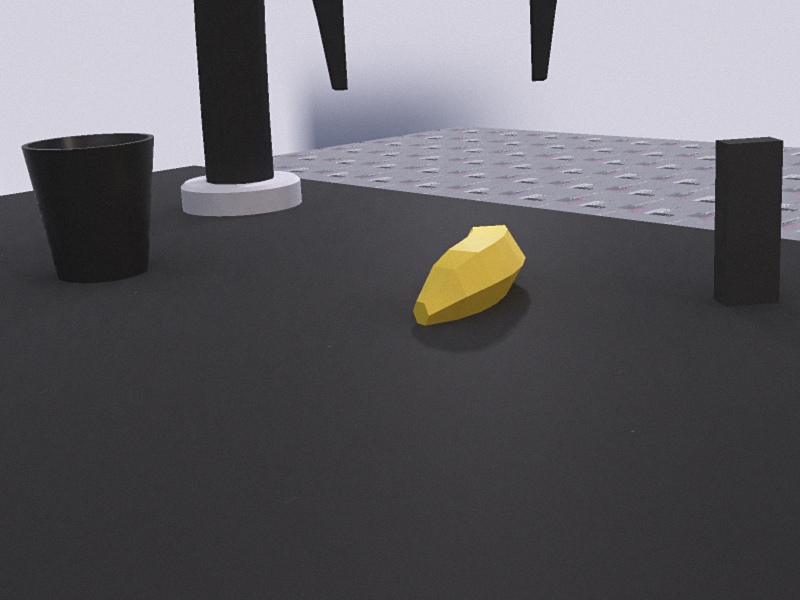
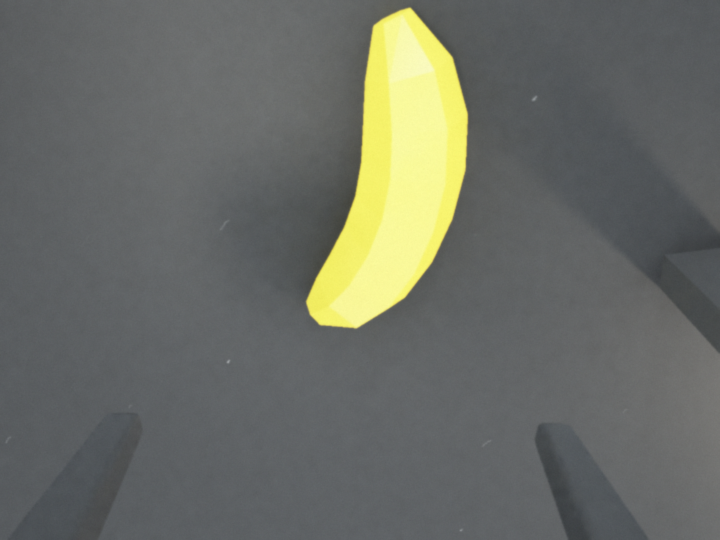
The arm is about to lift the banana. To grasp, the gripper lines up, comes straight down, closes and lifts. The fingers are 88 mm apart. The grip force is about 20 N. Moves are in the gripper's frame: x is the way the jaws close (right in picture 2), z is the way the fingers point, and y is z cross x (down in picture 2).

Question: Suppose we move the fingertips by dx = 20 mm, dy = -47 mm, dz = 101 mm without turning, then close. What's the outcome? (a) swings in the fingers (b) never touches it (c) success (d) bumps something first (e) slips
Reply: c

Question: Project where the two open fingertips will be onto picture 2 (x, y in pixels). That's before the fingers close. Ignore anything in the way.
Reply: (278, 104) and (537, 113)

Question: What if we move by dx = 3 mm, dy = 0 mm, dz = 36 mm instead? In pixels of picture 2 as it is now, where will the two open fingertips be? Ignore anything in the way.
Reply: (195, 327) and (510, 336)

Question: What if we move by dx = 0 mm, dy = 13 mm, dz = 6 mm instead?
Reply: (158, 445) and (518, 453)

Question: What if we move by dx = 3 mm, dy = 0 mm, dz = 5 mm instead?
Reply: (162, 406) and (541, 415)

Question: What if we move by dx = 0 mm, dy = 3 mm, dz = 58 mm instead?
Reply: (204, 295) and (482, 303)
